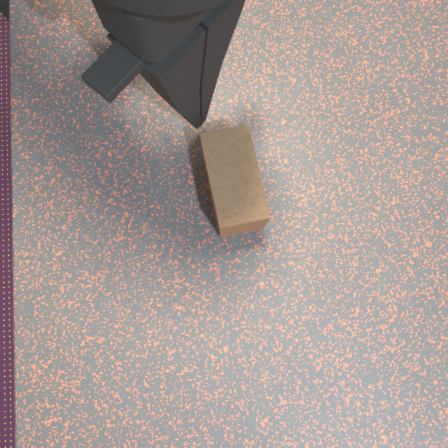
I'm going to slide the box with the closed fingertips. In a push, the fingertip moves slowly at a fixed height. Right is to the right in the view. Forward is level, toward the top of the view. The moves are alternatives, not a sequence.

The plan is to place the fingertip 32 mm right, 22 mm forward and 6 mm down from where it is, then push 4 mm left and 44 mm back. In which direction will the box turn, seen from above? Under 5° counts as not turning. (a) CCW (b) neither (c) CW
b

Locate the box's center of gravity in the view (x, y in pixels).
(233, 185)

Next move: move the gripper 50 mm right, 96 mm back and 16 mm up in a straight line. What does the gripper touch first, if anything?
The box

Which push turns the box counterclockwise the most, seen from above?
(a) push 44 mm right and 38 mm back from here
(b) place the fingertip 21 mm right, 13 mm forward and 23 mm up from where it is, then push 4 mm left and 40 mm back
(b)

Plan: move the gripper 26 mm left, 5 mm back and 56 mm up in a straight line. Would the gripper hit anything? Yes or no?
No
